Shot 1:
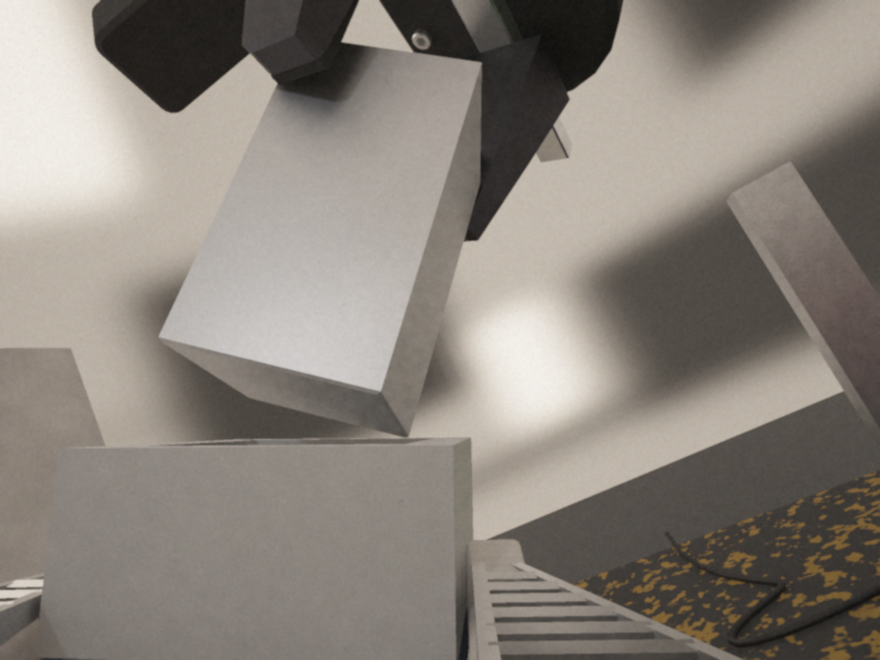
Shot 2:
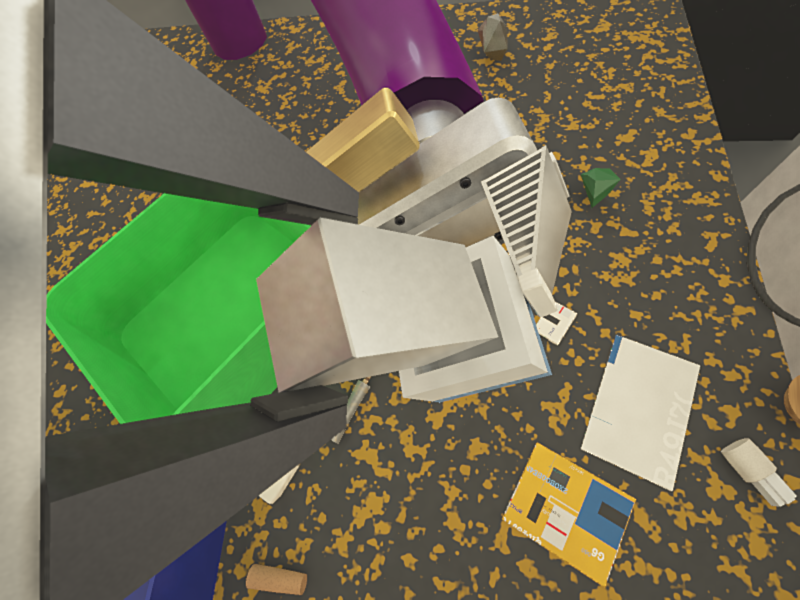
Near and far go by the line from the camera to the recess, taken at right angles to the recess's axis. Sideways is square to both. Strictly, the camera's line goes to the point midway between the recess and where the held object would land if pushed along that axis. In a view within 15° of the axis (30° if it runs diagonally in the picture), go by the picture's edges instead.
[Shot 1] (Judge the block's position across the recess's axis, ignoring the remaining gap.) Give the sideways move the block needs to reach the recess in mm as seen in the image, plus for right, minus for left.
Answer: +2 mm
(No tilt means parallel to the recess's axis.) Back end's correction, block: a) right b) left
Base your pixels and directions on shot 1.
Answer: b
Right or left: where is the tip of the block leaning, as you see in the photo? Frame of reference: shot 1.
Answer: left
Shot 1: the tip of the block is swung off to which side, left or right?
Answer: left
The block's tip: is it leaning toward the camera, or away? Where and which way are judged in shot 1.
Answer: toward
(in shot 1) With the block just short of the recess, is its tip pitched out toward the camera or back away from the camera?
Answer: Out toward the camera
